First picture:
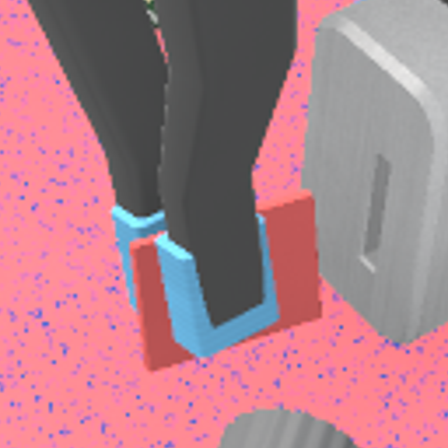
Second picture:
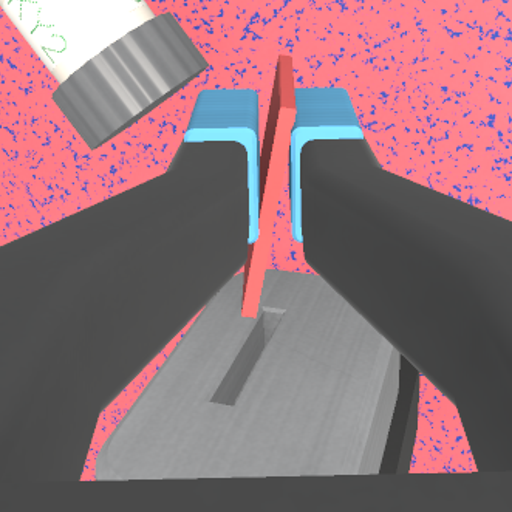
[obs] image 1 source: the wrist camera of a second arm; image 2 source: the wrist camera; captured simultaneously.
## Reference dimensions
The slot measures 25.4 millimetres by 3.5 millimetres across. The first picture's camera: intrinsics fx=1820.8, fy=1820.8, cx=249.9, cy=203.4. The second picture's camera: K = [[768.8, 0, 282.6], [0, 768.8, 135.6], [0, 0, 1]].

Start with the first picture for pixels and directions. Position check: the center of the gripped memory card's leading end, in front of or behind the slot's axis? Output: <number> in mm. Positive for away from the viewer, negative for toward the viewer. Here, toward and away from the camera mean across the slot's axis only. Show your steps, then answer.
The first picture: leading end at (315, 254), slot at (374, 212)
The second picture: leading end at (250, 271), slot at (249, 351)
Let g be the gap along the axis, d the offset away from the first picture's camera, and s the offset downward in the first picture
s ≈ 1.8 mm
In the first picture it looks 11.9 mm out along the axis: 0.87 g + 0.5 d = 11.9
In the second picture it looks 0.6 mm across the axis (right is positive): 0.82 d - 0.57 s = 0.6
Solving: g = 12.5 mm, d = 2.0 mm
Answer: 2.0
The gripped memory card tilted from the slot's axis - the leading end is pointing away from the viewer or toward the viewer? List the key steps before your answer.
If it were straight, the gripped memory card would be seen about 62° from end-on
It's seen about 69° from end-on
Its back end leans 69 - 62 = 7° away from the viewer, so its leading end points toward the viewer
Answer: Toward
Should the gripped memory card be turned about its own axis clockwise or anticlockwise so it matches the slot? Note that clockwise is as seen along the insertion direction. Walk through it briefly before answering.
Across its leading end, its midline runs from (311, 191) to (319, 314)
Matched to the slot, that would run from (321, 204) to (310, 302)
So it's rolled about 18° anticlockwise
Answer: Clockwise
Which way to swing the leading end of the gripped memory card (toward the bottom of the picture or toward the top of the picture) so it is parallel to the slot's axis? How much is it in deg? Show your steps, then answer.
Leading end at (315, 254)
30 mm back along its center line: (150, 305)
If it were straight, that would be at (168, 330)
The difference has a component of 30.6 px toward the top of the picture
At about 6.22 px/mm, that's 30.6 / 6.22 = 4.9 mm
Its back end leans asin(4.9 / 30) = 9° that way, so its leading end points toward the bottom of the picture
Answer: Up, 9°
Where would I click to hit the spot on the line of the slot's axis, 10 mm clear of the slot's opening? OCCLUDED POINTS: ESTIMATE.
(327, 236)
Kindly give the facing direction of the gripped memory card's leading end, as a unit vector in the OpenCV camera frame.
[0.90, -0.27, 0.33]
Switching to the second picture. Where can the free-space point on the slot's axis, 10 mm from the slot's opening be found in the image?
(247, 295)
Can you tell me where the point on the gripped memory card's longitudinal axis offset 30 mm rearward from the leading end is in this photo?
(284, 92)
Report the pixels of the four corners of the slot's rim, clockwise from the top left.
(263, 308), (282, 311), (231, 403), (209, 399)
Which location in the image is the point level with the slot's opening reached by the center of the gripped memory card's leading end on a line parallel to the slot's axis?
(252, 341)
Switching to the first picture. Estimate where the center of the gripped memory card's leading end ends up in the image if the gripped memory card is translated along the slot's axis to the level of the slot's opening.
(373, 224)
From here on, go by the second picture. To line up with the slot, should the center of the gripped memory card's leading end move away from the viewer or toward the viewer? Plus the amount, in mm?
Toward, 2.6 mm
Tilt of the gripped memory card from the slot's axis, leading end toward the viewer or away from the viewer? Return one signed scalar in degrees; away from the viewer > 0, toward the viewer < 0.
4
